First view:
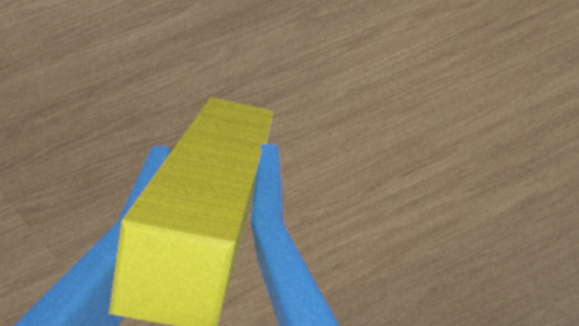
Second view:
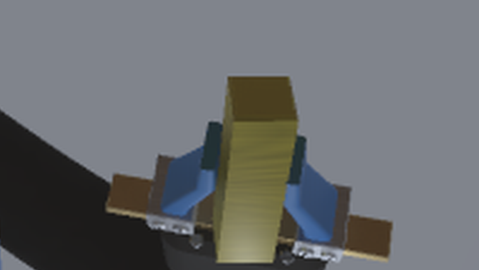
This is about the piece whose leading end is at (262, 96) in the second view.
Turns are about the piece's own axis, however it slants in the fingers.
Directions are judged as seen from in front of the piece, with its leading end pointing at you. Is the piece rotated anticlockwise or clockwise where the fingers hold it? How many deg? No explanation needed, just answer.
Anticlockwise, 14°
